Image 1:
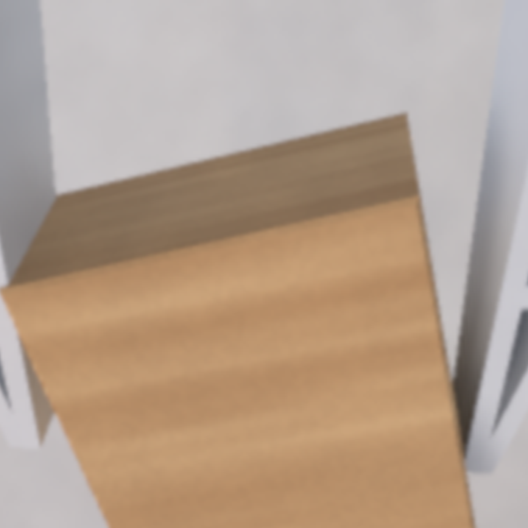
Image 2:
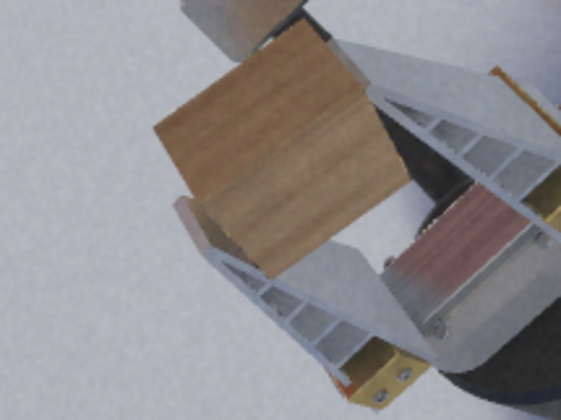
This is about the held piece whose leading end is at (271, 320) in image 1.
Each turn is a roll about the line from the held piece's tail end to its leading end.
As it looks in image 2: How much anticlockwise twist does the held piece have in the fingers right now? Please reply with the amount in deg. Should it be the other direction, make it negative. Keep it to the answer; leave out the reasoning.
-16
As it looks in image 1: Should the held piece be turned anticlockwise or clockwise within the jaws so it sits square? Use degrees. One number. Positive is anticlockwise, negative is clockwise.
-16
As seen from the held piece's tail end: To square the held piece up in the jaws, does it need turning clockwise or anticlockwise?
Clockwise
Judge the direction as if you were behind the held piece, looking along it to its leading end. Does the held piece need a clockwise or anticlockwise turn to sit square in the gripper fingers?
Clockwise
